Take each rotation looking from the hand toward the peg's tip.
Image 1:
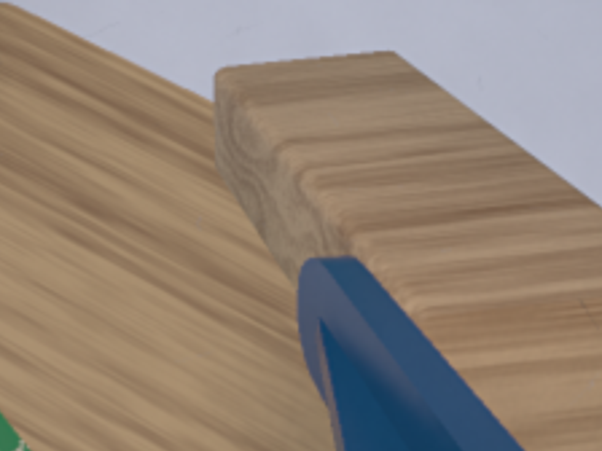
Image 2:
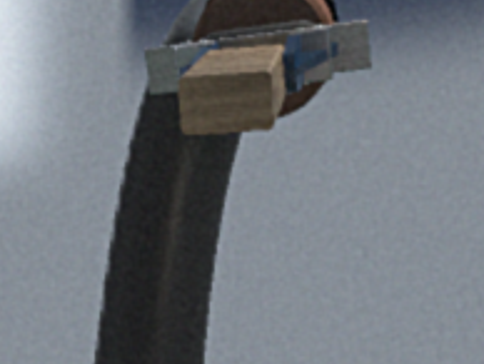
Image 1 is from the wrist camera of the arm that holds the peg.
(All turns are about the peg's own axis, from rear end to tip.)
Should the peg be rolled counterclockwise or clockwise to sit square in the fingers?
clockwise

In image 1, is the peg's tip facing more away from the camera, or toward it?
away
